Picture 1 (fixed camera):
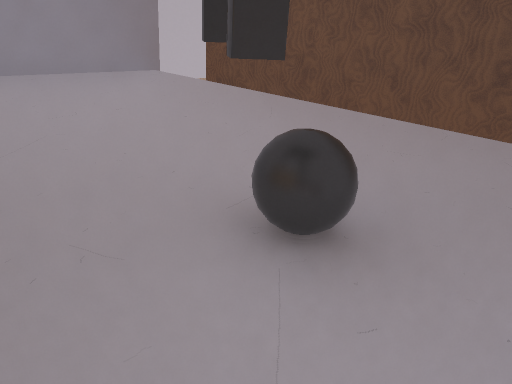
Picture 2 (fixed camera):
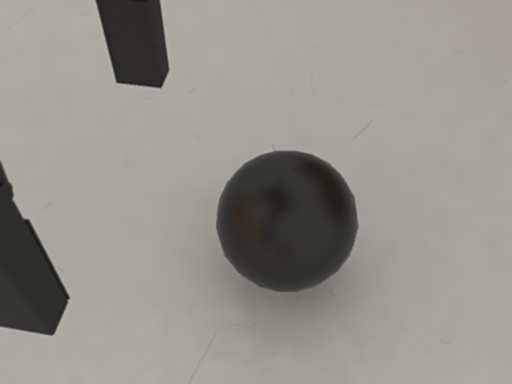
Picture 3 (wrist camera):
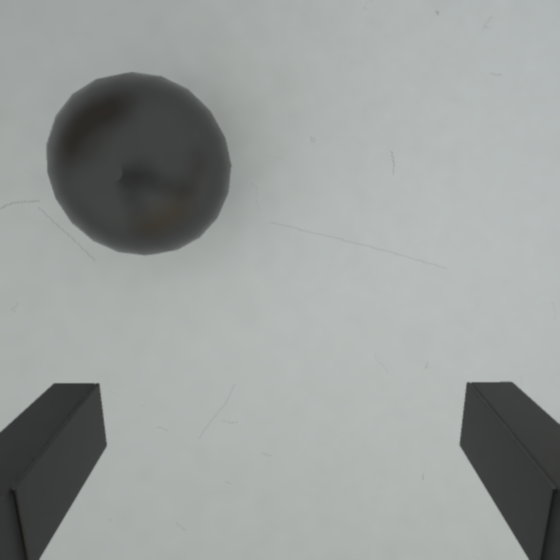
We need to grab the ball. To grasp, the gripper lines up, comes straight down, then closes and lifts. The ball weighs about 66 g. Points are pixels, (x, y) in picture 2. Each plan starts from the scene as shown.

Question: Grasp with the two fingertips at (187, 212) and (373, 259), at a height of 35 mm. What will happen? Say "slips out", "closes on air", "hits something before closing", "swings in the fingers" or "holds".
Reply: holds

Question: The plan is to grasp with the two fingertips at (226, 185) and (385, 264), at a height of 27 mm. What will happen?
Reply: It's held firmly, and lifts cleanly.

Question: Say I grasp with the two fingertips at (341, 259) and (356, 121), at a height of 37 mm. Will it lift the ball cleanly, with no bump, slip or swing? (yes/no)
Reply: no

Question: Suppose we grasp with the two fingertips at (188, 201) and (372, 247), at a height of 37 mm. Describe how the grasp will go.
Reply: It's held firmly, and lifts cleanly.

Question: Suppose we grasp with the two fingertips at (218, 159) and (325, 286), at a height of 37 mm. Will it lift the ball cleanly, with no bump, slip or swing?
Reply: Yes.

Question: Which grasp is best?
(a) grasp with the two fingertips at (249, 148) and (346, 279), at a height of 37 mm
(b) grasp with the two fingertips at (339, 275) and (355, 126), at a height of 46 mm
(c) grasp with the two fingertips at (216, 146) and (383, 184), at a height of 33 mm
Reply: (a)
